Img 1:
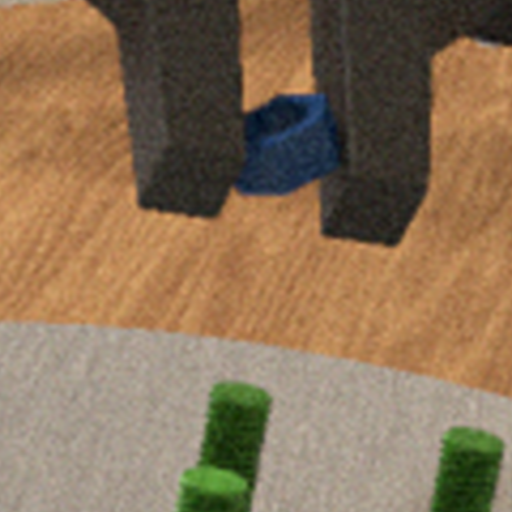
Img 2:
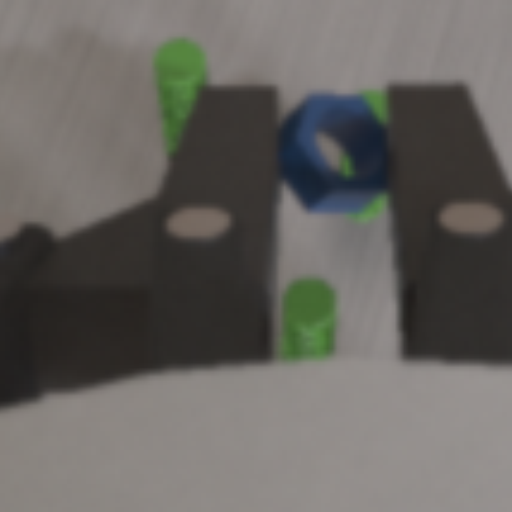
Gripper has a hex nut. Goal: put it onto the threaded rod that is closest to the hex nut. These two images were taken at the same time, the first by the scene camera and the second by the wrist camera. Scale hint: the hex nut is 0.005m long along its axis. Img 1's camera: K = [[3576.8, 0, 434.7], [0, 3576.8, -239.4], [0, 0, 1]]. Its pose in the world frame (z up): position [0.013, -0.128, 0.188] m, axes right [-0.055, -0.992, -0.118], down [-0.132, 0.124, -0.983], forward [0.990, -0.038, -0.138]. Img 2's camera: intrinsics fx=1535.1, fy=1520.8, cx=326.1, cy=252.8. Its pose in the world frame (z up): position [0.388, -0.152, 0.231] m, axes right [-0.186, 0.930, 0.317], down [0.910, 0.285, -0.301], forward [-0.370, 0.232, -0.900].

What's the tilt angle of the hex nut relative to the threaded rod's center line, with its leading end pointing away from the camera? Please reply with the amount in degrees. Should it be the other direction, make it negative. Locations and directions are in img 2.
-5

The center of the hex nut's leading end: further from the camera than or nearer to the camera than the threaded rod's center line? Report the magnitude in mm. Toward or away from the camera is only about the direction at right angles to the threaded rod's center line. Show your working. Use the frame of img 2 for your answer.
Img 2: leading end at (318, 166), threaded rod at (310, 301)
Img 1: leading end at (291, 169), threaded rod at (241, 392)
Let g be the gap along the axis, d the offset away from img 2's camera, and s the offset to the right in img 2
s ≈ 0.1 mm
In img 2 it looks 12.3 mm out along the axis: 0.37 g + 0.93 d = 12.3
In img 1 it looks 20.3 mm out along the axis: 0.95 g - 0.32 d - 0.06 s = 20.3
Solving: g = 22.8 mm, d = 4.2 mm
=> further, 4.2 mm

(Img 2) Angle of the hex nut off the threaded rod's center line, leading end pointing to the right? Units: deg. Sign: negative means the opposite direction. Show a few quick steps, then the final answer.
Leading end at (318, 166)
10 mm back along its center line: (380, 117)
If it were straight, that would be at (322, 113)
The difference has a component of 59.0 px to the right
At about 11.8 px/mm, that's 59.0 / 11.8 = 5.0 mm
Its back end leans asin(5.0 / 10) = 30° that way, so its leading end points to the left
=> -30

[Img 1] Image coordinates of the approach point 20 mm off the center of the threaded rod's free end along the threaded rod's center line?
(280, 186)

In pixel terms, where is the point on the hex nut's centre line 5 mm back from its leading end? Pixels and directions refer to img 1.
(273, 121)

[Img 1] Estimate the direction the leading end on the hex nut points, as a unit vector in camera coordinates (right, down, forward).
[0.31, 0.90, 0.30]

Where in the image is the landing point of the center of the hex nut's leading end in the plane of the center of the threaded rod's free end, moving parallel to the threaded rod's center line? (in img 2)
(313, 265)

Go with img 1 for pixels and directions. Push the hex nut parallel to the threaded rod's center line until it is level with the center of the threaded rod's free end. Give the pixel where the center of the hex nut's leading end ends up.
(246, 408)

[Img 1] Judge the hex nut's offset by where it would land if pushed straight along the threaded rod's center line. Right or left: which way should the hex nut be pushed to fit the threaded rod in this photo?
It should be pushed to the left.

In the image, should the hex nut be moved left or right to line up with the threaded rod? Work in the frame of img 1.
Left
